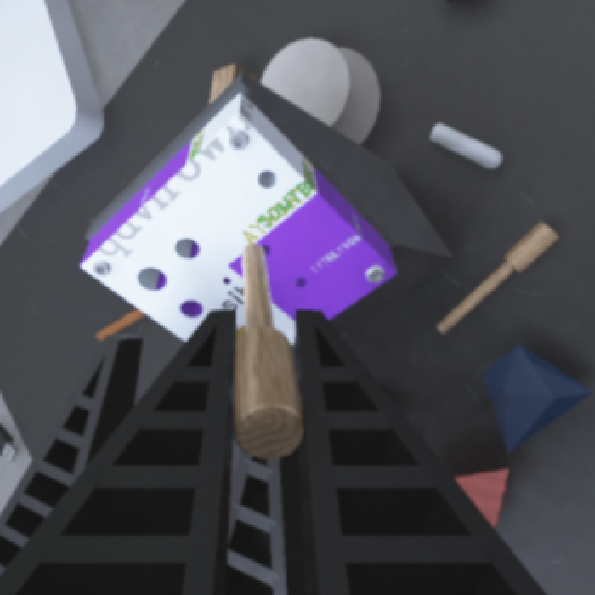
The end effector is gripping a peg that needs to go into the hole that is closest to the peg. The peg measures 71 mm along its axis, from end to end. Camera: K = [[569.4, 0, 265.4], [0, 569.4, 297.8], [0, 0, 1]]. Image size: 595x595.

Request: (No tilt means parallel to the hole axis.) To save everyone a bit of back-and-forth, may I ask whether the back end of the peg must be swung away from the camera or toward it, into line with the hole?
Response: Away
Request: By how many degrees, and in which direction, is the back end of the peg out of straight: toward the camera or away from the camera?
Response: 10.9°, toward the camera
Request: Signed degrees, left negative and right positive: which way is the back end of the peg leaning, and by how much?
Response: +3.0°
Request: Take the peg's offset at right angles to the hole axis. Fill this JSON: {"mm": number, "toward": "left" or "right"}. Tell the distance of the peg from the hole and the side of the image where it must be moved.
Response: {"mm": 3.7, "toward": "right"}
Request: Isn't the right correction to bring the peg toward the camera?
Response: Yes
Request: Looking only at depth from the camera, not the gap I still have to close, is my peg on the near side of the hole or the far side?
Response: It's on the far side.
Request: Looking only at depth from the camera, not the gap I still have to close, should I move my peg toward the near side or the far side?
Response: Toward the near side.
